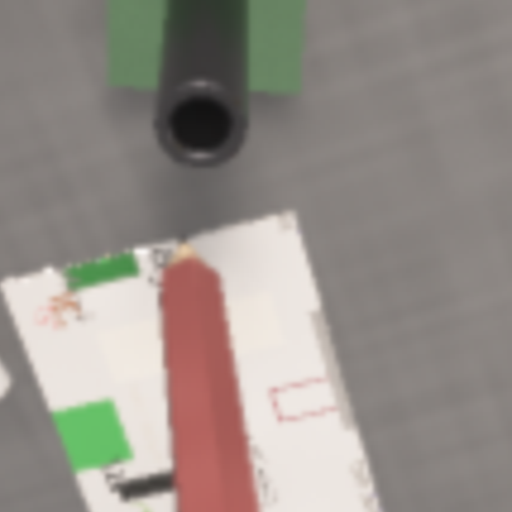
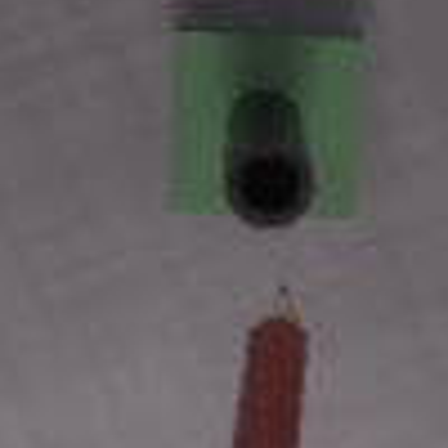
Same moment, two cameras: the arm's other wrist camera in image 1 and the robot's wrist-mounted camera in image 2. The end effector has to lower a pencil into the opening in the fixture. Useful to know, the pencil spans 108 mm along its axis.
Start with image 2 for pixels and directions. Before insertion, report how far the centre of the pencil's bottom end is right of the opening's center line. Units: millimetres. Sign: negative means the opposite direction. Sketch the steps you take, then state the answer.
Leading end at (284, 287), opening at (269, 186)
Gap along the axis ≈ 40.3 mm
Pushed straight in, it lands at (277, 212)
Its miss has a component of 7.9 px right
Scale that way ≈ 7.04 px/mm
Offset = 7.9 / 7.04 = 1.1 mm
=> 1.1
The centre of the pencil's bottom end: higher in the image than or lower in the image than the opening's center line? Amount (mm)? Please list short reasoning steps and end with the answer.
Leading end at (284, 287), opening at (269, 186)
Gap along the axis ≈ 40.3 mm
Pushed straight in, it lands at (277, 212)
Its miss has a component of 26.2 px down in the image
Scale that way ≈ 6.8 px/mm
Offset = 26.2 / 6.8 = 3.9 mm
=> 3.9 mm lower
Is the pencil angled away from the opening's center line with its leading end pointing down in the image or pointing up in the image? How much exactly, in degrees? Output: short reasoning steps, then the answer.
Leading end at (284, 287)
30 mm back along its center line: (270, 406)
If it were straight, that would be at (291, 363)
The difference has a component of 44.3 px down in the image
At about 8.87 px/mm, that's 44.3 / 8.87 = 5.0 mm
Its tail end leans asin(5.0 / 30) = 10° that way, so its leading end points up in the image
=> 10° up
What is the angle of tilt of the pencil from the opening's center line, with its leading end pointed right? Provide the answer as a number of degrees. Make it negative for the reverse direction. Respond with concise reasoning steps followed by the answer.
Leading end at (284, 287)
30 mm back along its center line: (270, 406)
If it were straight, that would be at (291, 363)
The difference has a component of 20.0 px left
At about 9.39 px/mm, that's 20.0 / 9.39 = 2.1 mm
Its tail end leans asin(2.1 / 30) = 4° that way, so its leading end points right
=> 4
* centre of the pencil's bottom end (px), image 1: (183, 242)
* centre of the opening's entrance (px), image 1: (200, 127)
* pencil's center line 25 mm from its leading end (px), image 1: (193, 318)
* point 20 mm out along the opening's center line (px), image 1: (197, 193)
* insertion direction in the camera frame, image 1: [0.00, -0.57, 0.82]
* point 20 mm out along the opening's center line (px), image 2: (272, 218)
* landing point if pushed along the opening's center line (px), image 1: (192, 101)
